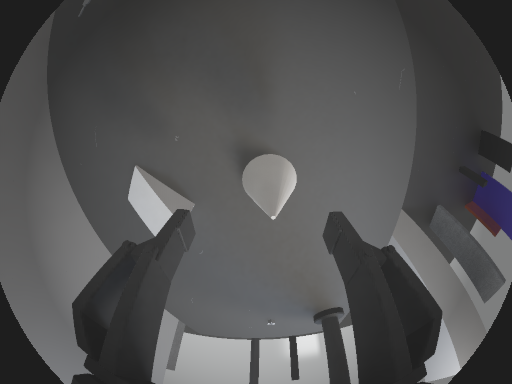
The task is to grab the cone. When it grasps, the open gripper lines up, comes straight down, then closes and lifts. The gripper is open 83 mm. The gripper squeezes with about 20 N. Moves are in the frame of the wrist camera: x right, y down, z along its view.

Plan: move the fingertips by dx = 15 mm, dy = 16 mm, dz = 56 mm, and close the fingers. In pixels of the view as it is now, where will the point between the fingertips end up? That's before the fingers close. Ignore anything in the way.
(274, 229)

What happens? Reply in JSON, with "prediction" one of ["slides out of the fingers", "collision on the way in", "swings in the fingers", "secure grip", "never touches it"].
{"prediction": "never touches it"}
